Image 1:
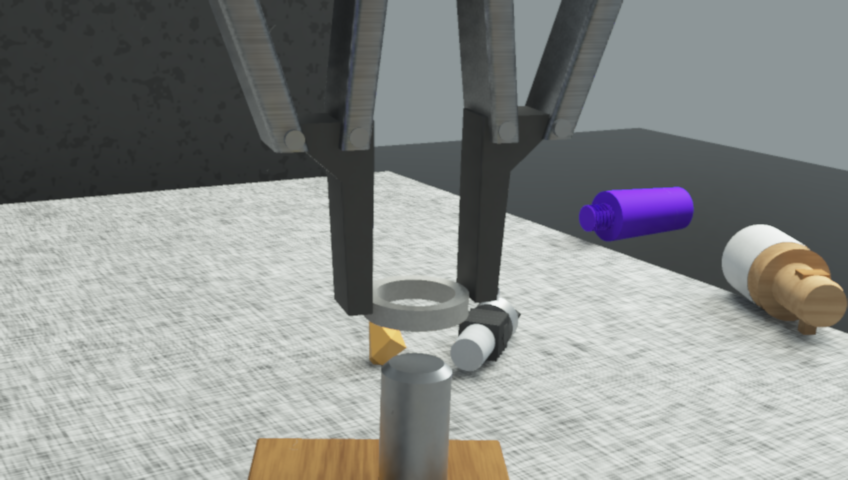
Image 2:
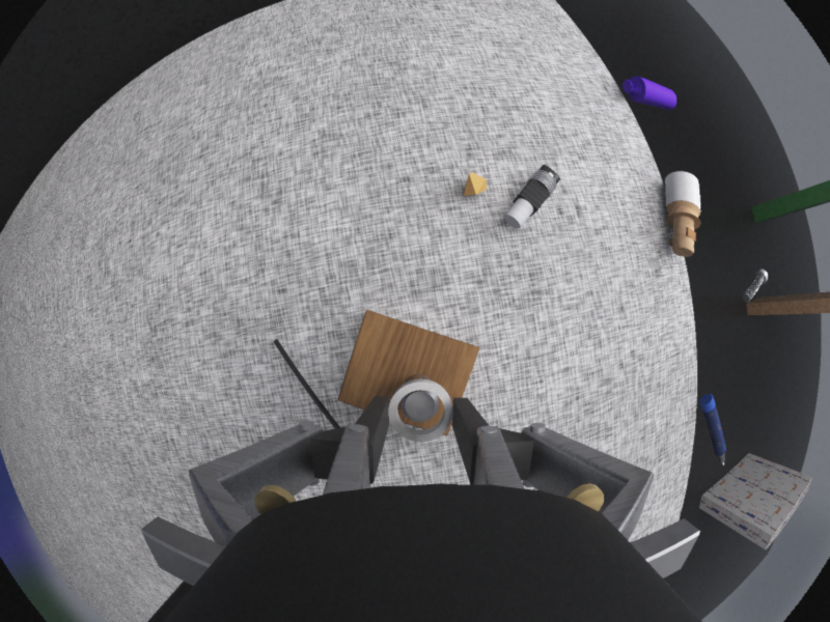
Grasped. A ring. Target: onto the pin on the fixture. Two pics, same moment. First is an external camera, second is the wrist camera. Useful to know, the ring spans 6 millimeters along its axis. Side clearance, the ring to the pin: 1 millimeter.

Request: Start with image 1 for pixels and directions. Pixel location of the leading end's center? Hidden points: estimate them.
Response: (415, 312)
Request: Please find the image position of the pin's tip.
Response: (416, 362)
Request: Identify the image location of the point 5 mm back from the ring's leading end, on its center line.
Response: (415, 294)
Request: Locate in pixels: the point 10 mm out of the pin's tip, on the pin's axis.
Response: (418, 326)
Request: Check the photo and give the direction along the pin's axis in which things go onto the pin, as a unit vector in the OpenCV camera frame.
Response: [-0.03, 0.97, 0.26]
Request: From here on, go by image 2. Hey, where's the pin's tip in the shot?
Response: (419, 405)
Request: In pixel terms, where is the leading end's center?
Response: (420, 408)
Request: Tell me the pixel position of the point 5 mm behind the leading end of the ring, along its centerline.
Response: (420, 412)
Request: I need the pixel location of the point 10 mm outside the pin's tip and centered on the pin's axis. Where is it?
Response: (420, 411)
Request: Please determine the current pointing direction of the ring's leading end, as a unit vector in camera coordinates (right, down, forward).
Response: [0.01, 0.00, 1.00]
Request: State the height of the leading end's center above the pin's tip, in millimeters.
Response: 12.8
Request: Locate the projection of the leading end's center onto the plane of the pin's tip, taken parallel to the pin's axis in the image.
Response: (420, 401)
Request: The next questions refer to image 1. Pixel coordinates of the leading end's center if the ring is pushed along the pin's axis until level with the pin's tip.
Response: (413, 359)
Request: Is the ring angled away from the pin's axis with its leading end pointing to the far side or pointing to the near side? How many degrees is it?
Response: 2° to the far side
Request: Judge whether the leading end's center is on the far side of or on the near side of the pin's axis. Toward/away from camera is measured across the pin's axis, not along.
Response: far side
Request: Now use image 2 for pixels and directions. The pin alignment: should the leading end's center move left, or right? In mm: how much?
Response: 0.2 mm left
